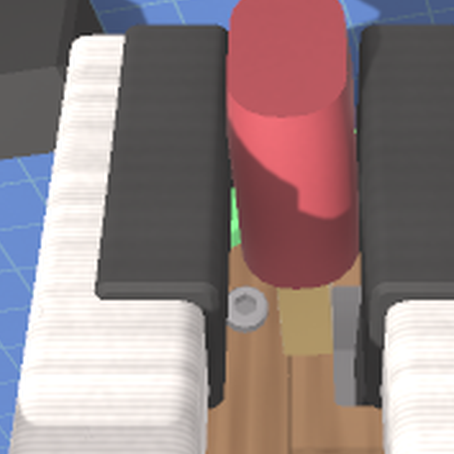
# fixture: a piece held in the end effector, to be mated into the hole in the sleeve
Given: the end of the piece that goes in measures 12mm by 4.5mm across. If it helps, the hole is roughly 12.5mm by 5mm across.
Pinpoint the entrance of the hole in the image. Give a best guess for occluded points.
(359, 343)
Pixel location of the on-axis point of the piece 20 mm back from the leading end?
(295, 153)
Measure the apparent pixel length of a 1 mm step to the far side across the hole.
9.6
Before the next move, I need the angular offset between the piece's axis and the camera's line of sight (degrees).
36
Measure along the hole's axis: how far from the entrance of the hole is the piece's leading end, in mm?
7 mm
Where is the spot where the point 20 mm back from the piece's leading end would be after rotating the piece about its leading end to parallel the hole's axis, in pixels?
(315, 166)
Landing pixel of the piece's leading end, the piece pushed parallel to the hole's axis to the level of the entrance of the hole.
(306, 341)
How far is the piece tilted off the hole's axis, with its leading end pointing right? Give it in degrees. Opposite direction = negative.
5
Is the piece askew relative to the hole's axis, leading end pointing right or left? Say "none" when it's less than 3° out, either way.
Right
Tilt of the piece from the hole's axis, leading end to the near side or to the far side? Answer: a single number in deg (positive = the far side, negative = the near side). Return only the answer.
-3
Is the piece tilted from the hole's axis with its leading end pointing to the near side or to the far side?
Near side
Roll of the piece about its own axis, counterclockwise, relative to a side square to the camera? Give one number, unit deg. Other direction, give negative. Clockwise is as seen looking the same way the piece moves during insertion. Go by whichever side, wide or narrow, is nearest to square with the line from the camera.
-4
